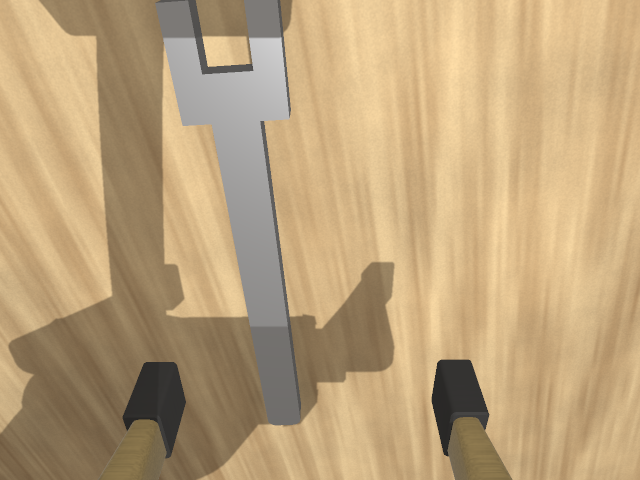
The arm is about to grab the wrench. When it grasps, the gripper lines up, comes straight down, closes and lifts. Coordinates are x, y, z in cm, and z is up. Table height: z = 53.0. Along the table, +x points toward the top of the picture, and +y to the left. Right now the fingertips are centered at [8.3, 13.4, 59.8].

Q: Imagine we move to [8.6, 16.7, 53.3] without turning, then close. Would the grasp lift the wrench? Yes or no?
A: Yes

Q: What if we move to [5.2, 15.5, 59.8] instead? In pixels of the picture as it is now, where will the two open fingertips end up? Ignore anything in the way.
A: [130, 452] and [353, 451]

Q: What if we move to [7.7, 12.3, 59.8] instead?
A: [223, 397] and [469, 395]

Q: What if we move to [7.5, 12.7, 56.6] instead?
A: [228, 325] and [432, 324]
